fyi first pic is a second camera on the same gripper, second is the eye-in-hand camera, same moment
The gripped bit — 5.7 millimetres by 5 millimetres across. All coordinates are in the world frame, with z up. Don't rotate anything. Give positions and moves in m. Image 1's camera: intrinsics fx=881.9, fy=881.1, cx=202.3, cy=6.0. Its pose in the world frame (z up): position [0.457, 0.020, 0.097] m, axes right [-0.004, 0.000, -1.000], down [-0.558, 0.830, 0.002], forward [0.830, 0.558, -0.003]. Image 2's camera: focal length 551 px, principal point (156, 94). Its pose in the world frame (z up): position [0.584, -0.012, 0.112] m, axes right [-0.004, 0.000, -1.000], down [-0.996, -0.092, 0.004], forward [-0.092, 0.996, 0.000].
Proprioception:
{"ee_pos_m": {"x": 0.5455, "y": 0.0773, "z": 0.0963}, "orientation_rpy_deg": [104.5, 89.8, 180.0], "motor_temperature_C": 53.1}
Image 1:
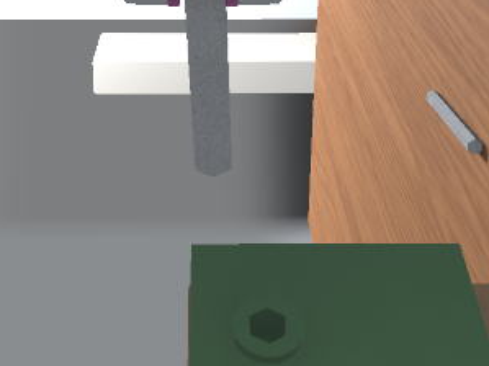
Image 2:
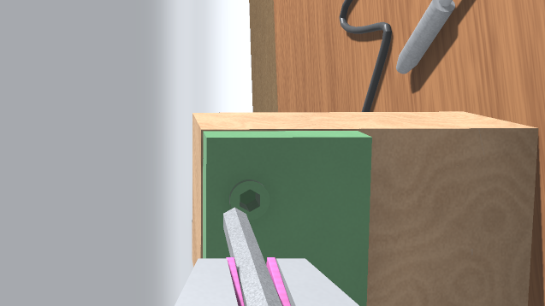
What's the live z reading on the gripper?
0.0963 m

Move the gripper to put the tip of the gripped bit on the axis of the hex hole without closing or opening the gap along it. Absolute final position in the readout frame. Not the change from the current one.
{"x": 0.5412, "y": 0.0773, "z": 0.0879}
